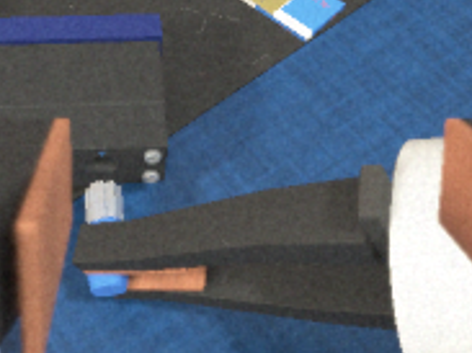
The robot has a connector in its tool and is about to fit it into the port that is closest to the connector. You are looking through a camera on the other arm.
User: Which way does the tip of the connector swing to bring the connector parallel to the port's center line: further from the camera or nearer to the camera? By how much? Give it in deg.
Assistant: Further, 4°
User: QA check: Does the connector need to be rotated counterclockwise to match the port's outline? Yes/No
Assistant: No
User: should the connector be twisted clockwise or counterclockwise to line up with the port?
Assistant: clockwise
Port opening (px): (101, 165)
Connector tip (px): (103, 187)
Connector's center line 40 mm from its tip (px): (109, 290)
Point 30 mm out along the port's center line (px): (106, 236)
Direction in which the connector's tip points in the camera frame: [-0.07, -0.85, 0.53]
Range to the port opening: 34.2 cm
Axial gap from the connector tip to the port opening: 8.8 mm
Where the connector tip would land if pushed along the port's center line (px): (101, 167)
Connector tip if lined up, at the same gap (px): (103, 186)
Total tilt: 4°
